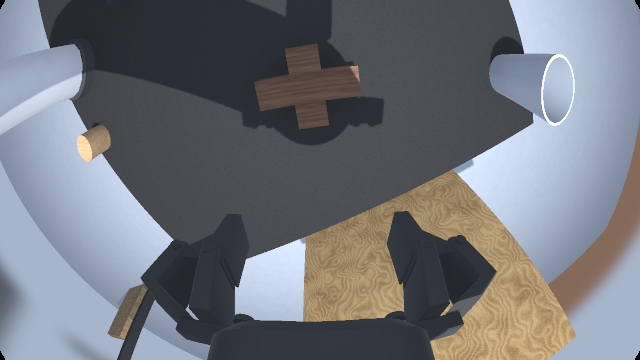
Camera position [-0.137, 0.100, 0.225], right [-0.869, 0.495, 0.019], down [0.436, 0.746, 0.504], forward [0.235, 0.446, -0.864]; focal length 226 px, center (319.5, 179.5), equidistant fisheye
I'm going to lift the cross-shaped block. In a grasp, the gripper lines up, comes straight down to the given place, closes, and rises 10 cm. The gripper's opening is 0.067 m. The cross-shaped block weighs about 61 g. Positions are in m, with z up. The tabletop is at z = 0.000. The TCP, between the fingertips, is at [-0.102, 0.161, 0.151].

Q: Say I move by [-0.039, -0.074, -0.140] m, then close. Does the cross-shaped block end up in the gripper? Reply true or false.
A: true

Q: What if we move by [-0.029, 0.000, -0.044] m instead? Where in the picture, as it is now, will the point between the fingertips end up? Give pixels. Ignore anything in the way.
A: [359, 159]

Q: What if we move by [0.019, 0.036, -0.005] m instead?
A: [320, 275]

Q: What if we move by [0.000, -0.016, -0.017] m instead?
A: [300, 185]

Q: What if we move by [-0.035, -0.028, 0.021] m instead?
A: [377, 172]

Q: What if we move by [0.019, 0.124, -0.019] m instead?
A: [368, 308]

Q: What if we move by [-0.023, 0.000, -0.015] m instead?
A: [359, 191]

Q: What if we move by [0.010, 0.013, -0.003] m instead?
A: [314, 250]
